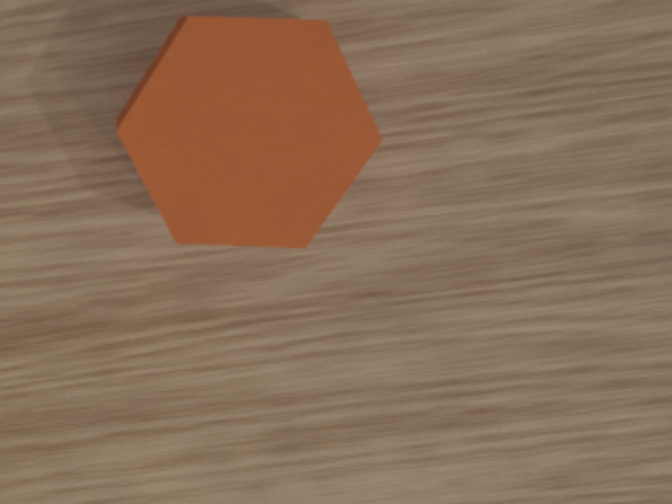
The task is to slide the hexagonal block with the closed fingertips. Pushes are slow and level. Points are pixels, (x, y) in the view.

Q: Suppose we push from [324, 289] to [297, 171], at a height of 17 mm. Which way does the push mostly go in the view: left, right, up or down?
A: up

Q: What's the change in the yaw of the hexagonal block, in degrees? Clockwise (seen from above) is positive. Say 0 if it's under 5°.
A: -9
